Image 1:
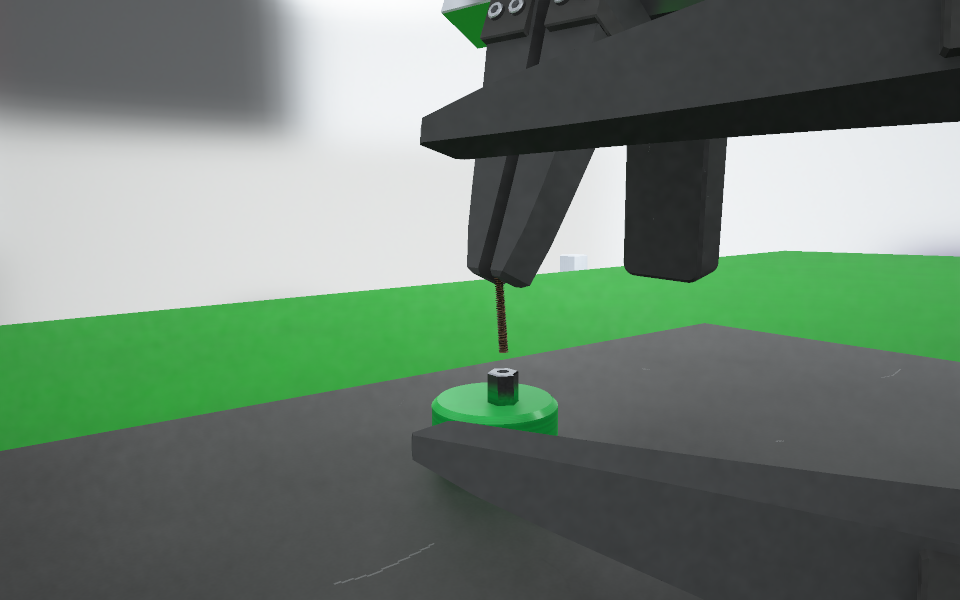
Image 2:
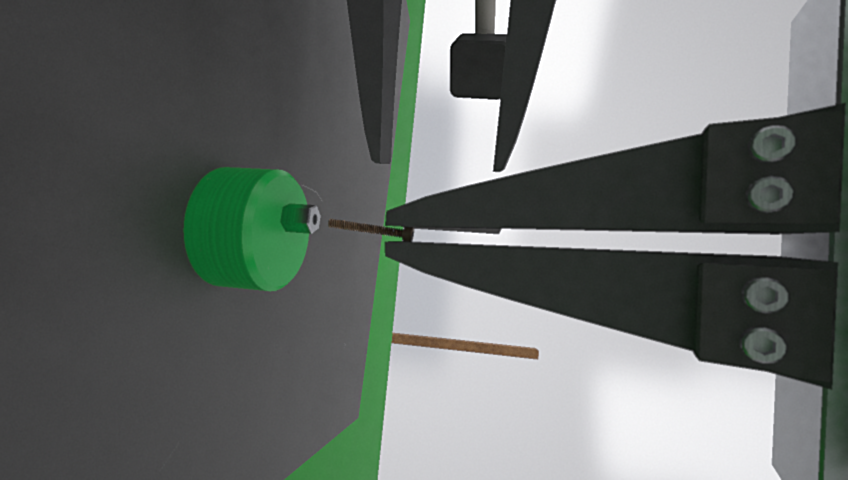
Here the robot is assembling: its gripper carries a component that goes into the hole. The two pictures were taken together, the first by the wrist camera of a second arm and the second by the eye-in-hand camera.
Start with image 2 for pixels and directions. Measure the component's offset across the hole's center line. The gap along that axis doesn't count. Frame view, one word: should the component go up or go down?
up
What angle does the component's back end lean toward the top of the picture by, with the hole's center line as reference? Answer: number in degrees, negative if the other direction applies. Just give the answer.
-4
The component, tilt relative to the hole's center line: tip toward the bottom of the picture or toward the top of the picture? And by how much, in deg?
Up, 4°
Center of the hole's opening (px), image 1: [503, 371]
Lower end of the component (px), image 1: [503, 352]
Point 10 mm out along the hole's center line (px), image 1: [502, 338]
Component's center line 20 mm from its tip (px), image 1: [499, 285]
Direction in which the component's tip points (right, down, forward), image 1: [0.06, 0.99, 0.09]
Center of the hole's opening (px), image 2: [315, 219]
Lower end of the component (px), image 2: [329, 222]
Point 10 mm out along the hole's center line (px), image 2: [345, 221]
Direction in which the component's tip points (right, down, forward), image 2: [-0.98, -0.14, 0.13]
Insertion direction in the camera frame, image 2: [-0.99, -0.07, 0.13]
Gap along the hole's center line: 5 mm
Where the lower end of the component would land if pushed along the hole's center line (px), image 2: [313, 221]
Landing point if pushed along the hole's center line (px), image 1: [503, 370]
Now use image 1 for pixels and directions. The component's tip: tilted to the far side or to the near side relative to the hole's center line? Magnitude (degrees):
Near side, 3°
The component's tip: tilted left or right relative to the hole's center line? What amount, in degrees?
Right, 3°
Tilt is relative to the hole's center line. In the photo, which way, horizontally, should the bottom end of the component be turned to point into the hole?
Left
